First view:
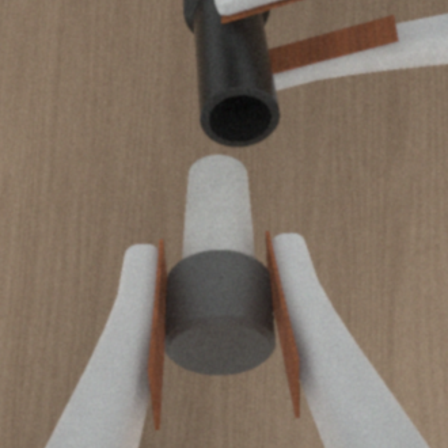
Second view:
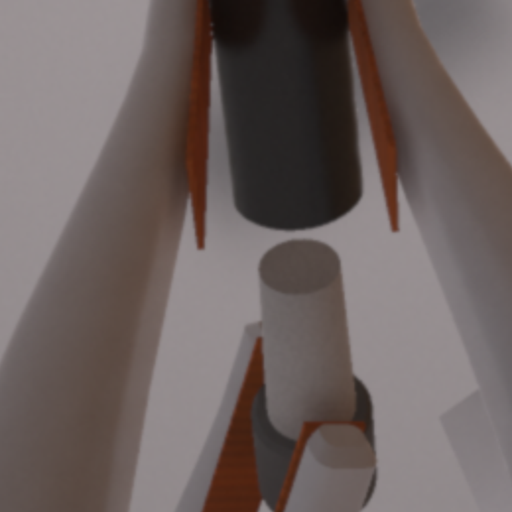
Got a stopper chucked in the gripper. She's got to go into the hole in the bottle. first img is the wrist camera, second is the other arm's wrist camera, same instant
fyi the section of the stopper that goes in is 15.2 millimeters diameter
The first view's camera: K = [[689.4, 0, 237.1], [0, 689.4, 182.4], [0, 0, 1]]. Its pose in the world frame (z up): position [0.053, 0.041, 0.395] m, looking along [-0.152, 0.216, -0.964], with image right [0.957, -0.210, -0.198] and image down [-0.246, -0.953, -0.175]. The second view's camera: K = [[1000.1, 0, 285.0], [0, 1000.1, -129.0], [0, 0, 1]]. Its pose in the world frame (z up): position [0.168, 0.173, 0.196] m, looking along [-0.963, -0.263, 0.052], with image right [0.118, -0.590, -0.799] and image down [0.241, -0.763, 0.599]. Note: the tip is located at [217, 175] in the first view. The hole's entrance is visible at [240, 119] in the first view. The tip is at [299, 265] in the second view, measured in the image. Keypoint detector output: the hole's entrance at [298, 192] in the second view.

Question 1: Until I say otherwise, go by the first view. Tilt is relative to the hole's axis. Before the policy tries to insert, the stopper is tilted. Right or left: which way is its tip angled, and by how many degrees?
Right, 3 degrees

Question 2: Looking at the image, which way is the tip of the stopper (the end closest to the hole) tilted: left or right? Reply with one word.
right
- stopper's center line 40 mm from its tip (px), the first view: [219, 325]
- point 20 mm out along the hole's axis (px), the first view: [247, 177]
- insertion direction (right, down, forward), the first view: [-0.08, -0.73, 0.68]
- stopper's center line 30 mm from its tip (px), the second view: [311, 409]
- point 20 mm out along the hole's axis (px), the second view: [310, 303]
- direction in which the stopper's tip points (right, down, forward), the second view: [-0.08, -0.95, -0.30]
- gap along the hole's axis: 1.8 cm
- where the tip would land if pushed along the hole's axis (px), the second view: [289, 170]
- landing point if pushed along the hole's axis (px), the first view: [213, 124]
